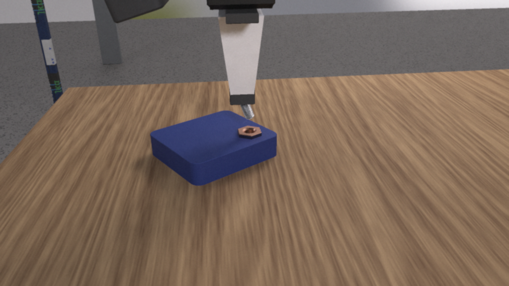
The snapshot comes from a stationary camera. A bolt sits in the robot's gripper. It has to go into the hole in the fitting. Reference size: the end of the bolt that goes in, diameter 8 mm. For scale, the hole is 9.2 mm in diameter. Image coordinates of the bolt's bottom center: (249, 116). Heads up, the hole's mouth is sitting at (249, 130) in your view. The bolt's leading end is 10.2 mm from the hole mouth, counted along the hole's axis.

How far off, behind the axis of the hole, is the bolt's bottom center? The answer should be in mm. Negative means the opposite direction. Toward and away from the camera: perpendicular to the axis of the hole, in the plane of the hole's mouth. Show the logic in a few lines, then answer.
Bottom at (249, 116), hole at (249, 130)
Gap along the axis ≈ 10.2 mm
Pushed straight in, it lands at (250, 127)
Its miss has a component of 2.6 px away from the viewer
Scale that way ≈ 0.49 px/mm
Offset = 2.6 / 0.49 = 5.3 mm
Answer: +5.3

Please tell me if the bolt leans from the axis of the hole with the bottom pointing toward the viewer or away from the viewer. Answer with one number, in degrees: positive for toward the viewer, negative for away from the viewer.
-13

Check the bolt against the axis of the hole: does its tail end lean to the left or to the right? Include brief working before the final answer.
Bottom at (249, 116)
10 mm back along its center line: (246, 107)
If it were straight, that would be at (249, 105)
The difference has a component of 3.6 px to the left
At about 1.23 px/mm, that's 3.6 / 1.23 = 2.9 mm
Its tail end leans asin(2.9 / 10) = 17° that way, so its bottom points to the right
Answer: left

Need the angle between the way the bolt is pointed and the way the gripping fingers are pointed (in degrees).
21

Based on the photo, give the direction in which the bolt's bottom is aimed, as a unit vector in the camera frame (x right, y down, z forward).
[0.30, 0.74, 0.60]

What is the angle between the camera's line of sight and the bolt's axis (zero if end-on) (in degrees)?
56

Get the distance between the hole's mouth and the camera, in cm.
36.8 cm

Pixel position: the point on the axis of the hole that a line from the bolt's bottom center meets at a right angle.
(249, 119)
